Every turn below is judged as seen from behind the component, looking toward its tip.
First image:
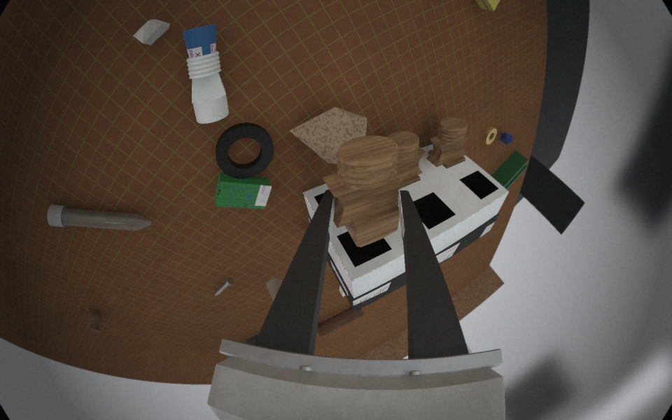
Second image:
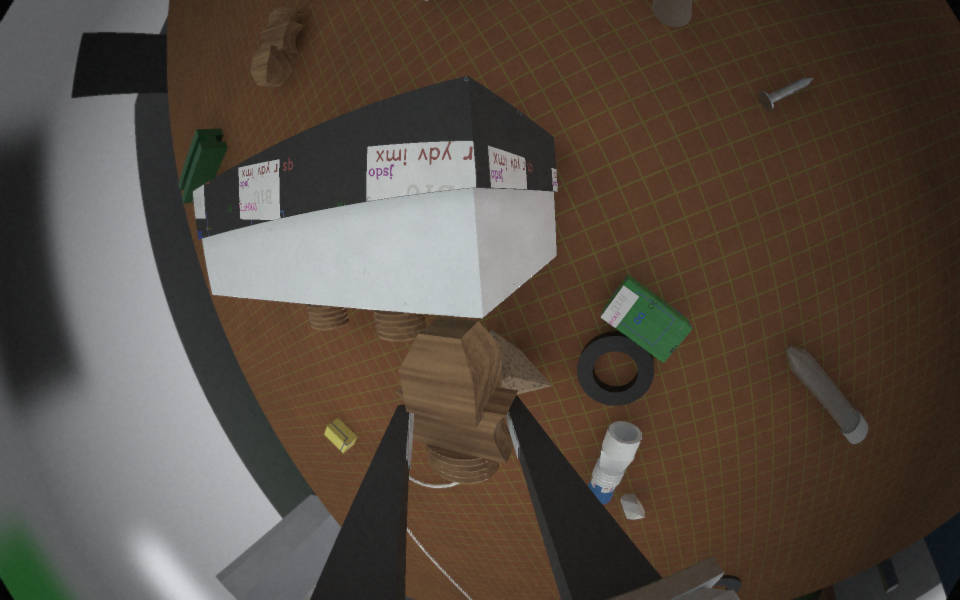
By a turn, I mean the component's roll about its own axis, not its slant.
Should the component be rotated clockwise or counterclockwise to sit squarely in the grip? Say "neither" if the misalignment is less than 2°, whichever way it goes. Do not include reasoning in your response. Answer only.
Clockwise
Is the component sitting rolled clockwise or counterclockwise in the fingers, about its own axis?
Counterclockwise
